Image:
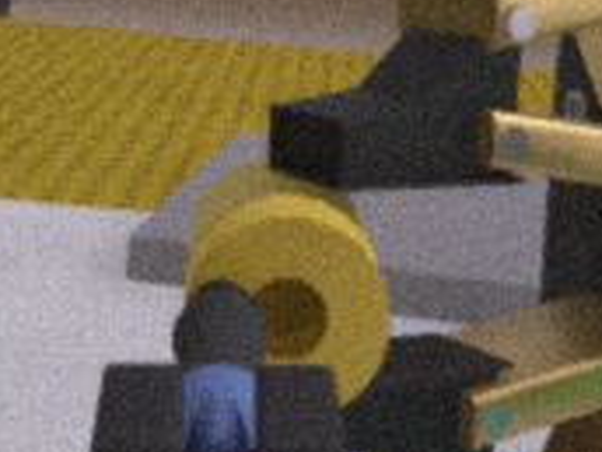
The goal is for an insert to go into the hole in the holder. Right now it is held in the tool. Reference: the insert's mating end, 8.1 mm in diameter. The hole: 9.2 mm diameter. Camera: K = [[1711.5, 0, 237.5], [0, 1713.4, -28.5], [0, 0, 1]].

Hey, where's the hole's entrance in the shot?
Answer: (286, 319)
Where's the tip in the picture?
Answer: (220, 314)
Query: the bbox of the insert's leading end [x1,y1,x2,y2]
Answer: [185, 280, 255, 348]
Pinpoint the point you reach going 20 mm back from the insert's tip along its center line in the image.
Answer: (219, 365)
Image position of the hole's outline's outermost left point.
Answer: (245, 322)
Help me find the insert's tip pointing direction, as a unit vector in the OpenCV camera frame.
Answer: [-0.01, -0.05, 1.00]
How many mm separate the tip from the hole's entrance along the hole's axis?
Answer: 1.3 mm
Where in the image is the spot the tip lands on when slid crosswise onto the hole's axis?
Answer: (286, 323)
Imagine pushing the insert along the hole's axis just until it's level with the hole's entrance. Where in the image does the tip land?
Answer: (220, 311)
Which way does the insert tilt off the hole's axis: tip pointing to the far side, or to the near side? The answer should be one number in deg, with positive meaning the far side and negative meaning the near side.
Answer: 1.2
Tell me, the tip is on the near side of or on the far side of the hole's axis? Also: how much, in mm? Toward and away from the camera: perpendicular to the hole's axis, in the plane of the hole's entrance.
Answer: Near side, 1.4 mm
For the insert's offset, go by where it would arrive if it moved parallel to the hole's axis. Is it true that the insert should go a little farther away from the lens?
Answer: Yes
